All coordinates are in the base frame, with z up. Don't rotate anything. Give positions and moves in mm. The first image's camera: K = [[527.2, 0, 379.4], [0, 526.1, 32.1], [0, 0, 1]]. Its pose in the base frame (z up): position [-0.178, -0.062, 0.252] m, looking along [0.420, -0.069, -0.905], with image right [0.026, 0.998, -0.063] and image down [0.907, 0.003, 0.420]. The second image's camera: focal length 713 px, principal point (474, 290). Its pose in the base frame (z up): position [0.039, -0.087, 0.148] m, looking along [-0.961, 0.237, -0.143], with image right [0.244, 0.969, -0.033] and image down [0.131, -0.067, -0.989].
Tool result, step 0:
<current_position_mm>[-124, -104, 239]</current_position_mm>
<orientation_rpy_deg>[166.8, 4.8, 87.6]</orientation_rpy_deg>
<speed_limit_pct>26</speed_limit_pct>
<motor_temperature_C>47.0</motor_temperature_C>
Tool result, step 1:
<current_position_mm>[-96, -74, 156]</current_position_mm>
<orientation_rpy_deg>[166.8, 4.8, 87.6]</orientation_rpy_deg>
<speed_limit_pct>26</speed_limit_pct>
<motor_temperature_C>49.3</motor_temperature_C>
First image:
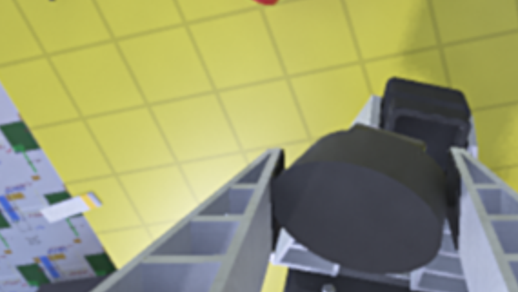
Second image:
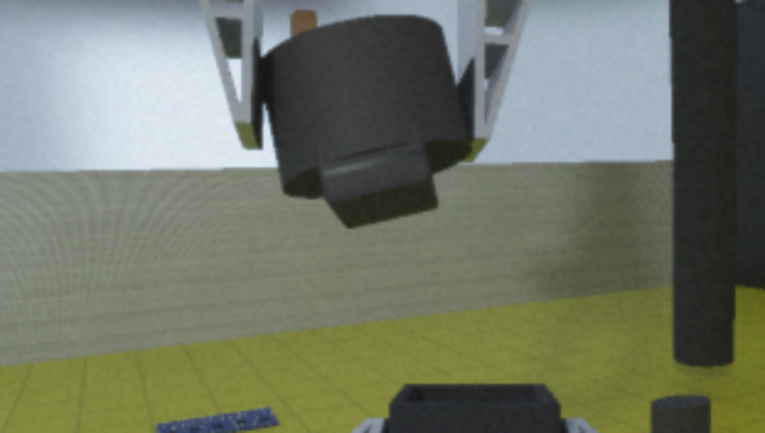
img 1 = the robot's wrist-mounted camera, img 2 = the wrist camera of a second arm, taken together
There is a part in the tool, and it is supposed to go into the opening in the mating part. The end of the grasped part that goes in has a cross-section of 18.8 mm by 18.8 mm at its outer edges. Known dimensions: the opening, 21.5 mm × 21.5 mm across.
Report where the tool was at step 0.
[-124, -104, 239]
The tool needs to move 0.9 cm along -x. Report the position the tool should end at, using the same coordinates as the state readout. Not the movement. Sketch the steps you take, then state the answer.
Now at [-96, -74, 156]
Move by [-9, 0, 0]
x: -96 - 9 = -105
y: -74 + 0 = -74
z: 156 + 0 = 156
Answer: [-105, -74, 156]
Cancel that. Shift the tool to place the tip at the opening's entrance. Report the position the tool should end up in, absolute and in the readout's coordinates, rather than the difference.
[-77, -63, 125]
